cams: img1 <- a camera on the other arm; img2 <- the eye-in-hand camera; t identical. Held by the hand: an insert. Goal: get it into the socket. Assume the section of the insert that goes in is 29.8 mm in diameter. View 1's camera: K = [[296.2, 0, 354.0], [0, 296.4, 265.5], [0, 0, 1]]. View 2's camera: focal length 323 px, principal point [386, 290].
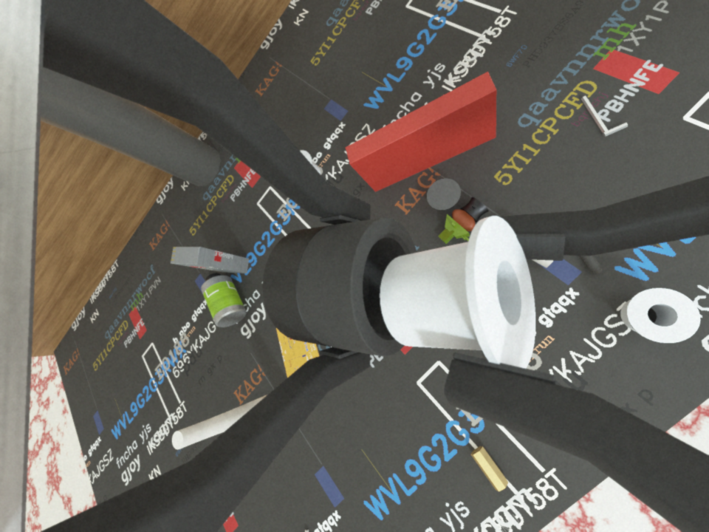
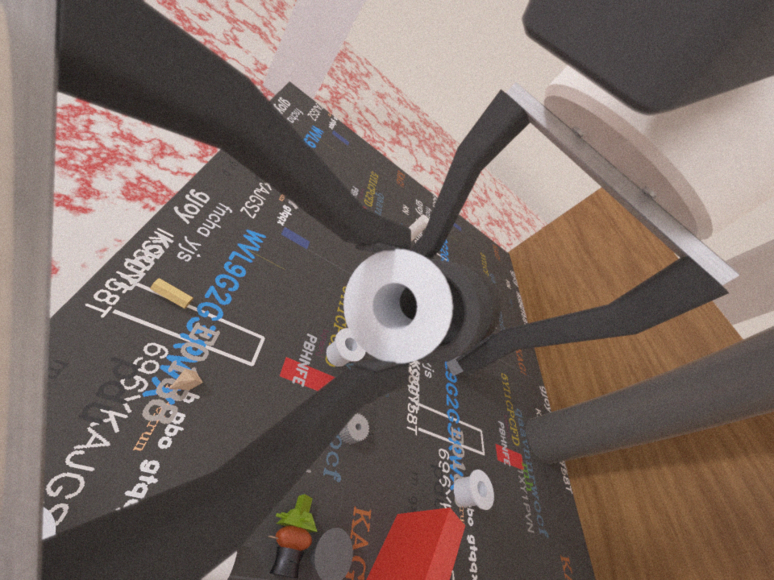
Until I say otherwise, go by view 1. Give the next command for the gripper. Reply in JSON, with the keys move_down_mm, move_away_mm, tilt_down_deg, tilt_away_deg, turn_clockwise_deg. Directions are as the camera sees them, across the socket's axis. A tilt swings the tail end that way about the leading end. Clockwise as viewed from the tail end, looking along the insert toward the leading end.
{"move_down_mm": -4.5, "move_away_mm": 1.6, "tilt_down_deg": 6, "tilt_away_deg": 9, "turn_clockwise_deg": 0}
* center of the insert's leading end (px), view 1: [409, 299]
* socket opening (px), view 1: [393, 286]
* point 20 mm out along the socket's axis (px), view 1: [449, 287]
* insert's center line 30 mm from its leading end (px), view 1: [504, 292]
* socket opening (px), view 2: [426, 311]
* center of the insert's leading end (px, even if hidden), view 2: [417, 302]
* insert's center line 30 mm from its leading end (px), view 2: [395, 306]
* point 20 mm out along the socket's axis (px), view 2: [406, 314]
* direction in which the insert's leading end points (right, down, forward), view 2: [0.35, -0.01, 0.94]
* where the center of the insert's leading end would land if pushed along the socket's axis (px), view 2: [424, 301]
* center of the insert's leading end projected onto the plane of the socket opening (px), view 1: [390, 298]
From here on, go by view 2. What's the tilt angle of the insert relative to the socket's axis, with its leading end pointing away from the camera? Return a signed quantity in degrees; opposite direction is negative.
10.9
